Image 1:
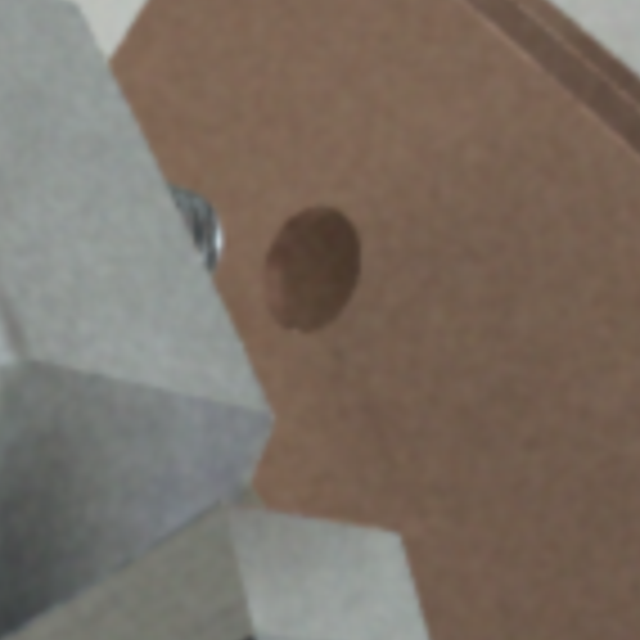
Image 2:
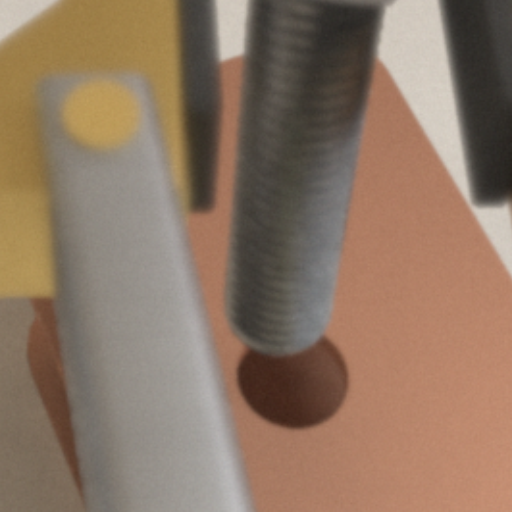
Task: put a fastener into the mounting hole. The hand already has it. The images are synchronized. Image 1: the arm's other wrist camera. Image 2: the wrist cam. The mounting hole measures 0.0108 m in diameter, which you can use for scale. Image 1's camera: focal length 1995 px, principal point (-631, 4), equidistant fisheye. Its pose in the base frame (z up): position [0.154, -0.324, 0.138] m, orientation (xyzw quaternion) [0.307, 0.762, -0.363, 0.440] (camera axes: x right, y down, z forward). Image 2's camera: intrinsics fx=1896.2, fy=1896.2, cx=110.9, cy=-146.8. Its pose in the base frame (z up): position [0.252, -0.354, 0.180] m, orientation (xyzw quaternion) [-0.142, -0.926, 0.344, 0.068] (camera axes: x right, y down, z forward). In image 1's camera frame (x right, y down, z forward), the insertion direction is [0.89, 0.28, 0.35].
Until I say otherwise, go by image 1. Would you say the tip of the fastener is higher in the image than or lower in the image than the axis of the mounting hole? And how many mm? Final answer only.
Lower, 1.9 mm

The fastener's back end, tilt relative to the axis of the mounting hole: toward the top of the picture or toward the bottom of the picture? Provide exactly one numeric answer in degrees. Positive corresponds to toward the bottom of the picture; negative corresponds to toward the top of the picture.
+1

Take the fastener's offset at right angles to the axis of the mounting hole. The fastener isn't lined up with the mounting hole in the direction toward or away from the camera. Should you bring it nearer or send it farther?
Nearer

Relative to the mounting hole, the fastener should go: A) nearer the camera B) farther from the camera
A
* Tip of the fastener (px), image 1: (182, 252)
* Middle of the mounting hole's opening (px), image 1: (311, 269)
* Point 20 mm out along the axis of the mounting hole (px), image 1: (151, 216)
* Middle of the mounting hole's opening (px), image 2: (292, 375)
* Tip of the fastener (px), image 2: (276, 308)
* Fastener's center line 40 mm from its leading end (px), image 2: (309, 54)
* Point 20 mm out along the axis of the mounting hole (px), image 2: (315, 273)
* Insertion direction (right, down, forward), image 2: [-0.03, 0.66, 0.75]
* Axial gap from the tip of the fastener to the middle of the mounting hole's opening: 13.5 mm
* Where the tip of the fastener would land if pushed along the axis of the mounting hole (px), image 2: (263, 375)
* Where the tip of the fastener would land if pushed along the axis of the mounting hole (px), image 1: (287, 286)
